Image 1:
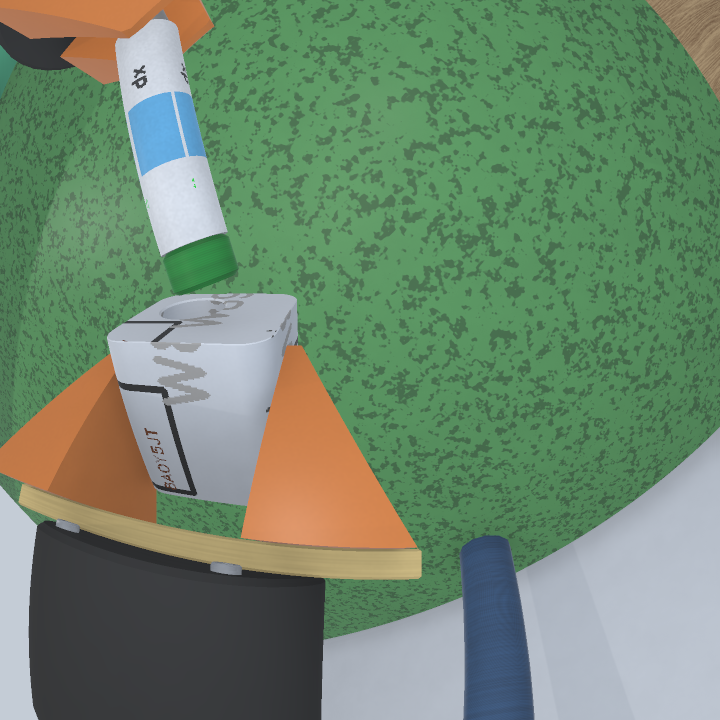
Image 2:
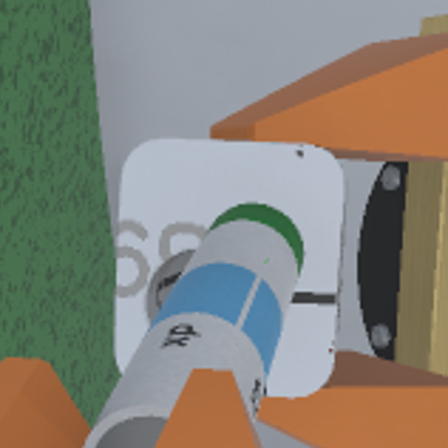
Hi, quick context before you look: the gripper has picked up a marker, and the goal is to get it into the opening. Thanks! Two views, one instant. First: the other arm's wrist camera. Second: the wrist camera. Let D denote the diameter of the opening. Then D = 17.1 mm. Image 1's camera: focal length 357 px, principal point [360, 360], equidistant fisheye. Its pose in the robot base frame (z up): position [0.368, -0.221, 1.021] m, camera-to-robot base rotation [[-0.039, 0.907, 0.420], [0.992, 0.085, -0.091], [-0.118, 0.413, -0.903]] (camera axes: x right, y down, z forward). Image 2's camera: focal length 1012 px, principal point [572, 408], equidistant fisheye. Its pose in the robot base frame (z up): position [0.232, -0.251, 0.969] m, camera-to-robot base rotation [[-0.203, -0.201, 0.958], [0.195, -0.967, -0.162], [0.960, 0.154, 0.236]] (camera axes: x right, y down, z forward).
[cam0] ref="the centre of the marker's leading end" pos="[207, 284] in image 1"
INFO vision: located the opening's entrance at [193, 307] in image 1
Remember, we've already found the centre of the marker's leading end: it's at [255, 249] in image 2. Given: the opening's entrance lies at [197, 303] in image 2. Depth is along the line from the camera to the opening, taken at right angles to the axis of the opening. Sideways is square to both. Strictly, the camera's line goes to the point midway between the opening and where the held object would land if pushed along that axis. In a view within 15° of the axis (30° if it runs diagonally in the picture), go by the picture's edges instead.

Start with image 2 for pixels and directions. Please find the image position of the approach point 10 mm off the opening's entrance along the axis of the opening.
[186, 309]

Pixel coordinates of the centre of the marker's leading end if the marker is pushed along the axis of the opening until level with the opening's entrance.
[260, 247]

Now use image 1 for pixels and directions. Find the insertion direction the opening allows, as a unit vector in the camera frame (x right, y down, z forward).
[-0.04, 0.90, 0.43]

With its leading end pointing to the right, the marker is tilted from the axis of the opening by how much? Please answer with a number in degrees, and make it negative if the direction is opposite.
+14

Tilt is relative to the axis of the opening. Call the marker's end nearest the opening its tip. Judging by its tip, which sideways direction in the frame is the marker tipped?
Right

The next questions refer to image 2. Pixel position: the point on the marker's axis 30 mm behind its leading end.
[218, 331]

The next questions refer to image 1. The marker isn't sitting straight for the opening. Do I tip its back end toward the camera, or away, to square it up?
Toward

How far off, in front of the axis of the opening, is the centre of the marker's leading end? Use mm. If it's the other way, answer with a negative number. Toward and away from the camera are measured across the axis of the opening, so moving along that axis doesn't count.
+12.9

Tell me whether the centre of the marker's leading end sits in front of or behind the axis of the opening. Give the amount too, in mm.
in front, 12.9 mm

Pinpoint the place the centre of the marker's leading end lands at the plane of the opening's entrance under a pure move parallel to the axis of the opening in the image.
[211, 320]

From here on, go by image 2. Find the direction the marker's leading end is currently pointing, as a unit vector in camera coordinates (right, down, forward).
[-0.13, -0.47, 0.87]

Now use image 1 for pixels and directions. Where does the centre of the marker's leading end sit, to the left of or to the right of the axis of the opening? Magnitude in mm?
right, 4.0 mm

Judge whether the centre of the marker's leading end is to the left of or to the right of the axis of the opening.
right

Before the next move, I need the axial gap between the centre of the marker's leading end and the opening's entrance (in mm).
8.3 mm
